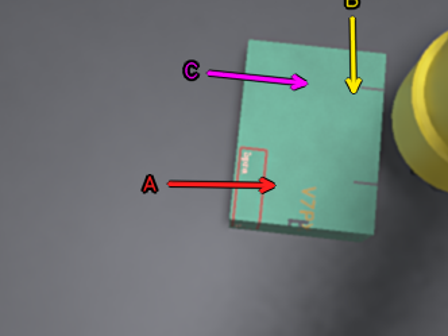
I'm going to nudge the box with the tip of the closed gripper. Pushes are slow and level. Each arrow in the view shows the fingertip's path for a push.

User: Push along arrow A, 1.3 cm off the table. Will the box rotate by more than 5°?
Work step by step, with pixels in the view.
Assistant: The push goes from (169, 183) to (272, 185).
In the view, it goes mostly right.
The center of mass is at (305, 142). Projected to the push's height, it's at (304, 146).
The push's line passes below the center of mass.
Pushing right, below the center of mass, turns it counterclockwise.
Answer: Yes
